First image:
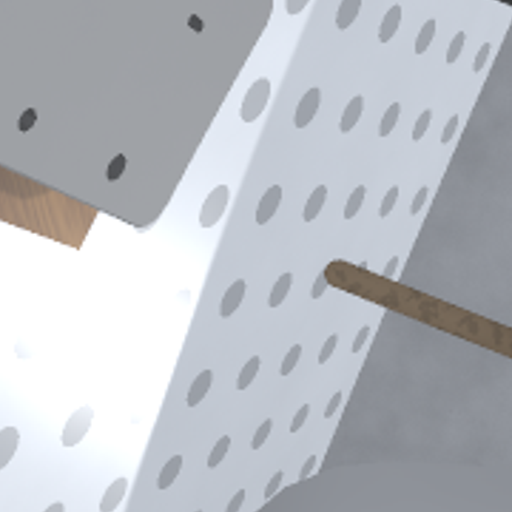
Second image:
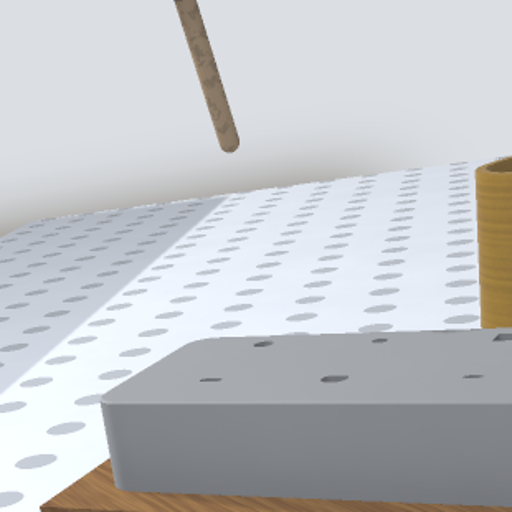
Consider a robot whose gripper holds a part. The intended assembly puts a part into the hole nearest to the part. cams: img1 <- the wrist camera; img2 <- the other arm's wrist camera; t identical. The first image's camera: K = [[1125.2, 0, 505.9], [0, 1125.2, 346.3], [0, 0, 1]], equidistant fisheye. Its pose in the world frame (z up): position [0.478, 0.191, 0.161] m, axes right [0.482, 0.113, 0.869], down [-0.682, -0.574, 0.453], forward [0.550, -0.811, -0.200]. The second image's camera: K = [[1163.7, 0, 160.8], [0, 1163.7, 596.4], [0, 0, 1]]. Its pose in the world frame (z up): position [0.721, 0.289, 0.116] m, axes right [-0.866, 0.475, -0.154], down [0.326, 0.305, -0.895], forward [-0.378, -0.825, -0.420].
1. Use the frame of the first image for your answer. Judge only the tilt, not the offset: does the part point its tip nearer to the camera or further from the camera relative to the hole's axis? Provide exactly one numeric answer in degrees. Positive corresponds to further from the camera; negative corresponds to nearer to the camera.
-9

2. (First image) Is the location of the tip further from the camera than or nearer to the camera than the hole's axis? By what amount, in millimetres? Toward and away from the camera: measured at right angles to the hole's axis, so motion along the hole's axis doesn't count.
further, 1.4 mm

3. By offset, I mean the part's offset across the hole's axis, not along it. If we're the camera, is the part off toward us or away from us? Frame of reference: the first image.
away from us

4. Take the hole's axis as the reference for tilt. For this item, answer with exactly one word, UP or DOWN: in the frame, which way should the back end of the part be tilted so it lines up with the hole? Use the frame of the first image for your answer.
DOWN

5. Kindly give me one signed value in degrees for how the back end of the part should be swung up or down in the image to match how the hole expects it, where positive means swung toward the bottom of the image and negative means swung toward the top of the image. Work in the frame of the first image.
+6°
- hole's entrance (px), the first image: (116, 167)
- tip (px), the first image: (325, 268)
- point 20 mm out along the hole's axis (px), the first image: (201, 212)
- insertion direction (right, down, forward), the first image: [-0.87, -0.45, 0.20]
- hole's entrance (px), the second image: (263, 344)
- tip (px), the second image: (232, 152)
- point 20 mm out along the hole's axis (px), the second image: (254, 261)
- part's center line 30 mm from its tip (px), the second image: (189, 13)
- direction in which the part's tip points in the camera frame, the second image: [0.34, 0.85, 0.41]
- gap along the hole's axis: 44.9 mm
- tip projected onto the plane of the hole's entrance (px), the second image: (256, 345)
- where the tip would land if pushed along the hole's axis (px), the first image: (124, 162)

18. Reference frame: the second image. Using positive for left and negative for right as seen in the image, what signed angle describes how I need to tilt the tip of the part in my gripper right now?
11°

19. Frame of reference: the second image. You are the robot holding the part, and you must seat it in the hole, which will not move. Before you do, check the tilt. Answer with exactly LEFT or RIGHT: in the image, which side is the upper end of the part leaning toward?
LEFT
